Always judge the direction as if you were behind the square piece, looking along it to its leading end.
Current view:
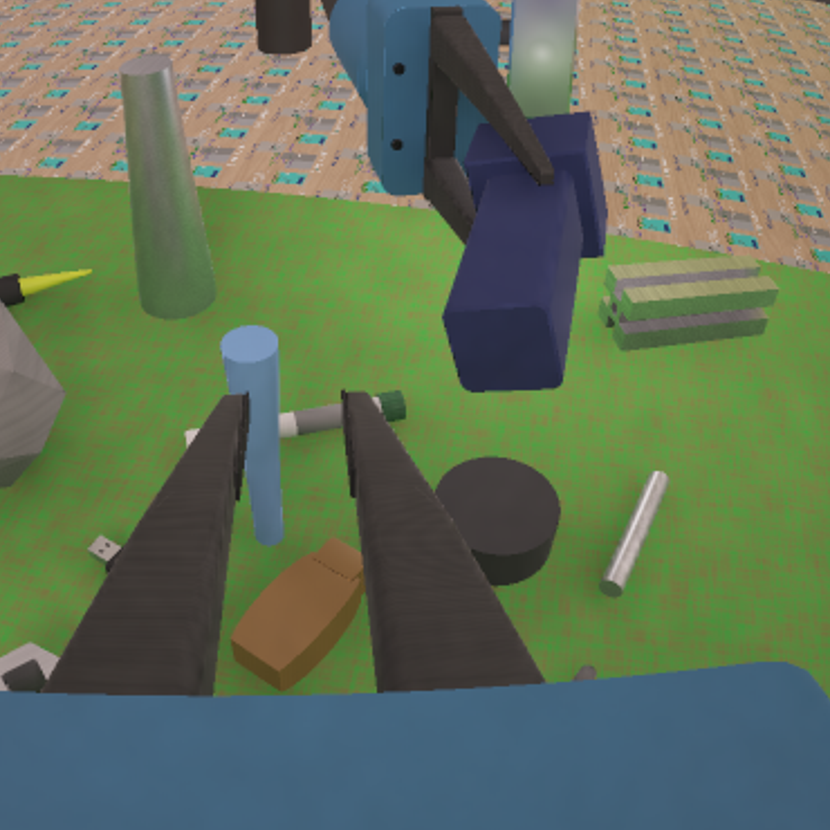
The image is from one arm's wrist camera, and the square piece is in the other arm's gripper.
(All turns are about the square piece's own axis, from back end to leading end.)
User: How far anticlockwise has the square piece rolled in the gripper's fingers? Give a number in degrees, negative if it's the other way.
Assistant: -17

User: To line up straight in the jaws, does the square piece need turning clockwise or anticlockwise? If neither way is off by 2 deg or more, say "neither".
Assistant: Anticlockwise
